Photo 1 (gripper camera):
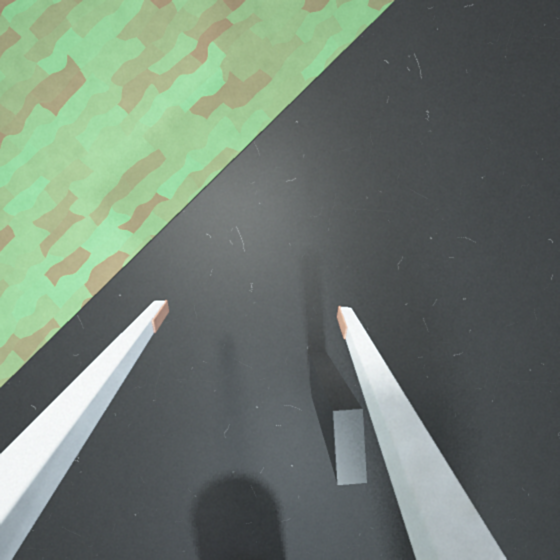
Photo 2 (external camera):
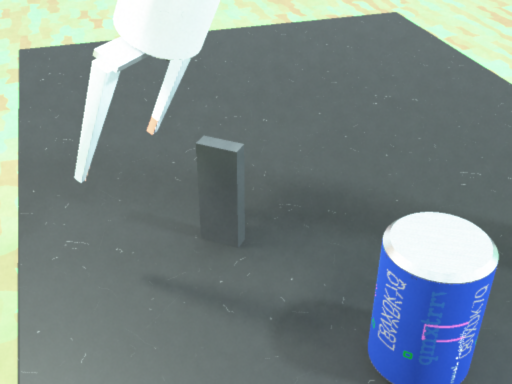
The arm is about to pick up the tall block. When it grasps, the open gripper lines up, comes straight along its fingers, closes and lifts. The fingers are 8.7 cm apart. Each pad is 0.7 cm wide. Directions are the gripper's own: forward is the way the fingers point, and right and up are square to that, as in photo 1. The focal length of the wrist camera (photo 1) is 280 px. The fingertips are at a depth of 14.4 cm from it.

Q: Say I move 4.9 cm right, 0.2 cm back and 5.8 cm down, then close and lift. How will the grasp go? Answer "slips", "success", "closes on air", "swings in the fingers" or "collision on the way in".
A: success

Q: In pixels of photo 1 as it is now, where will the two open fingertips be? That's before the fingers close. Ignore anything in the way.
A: (263, 392) and (406, 396)

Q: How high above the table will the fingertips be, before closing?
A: 7.6 cm

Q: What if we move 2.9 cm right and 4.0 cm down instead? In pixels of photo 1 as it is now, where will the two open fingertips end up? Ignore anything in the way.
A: (228, 366) and (377, 371)

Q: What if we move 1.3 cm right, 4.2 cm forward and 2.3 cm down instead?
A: (213, 302) and (340, 306)
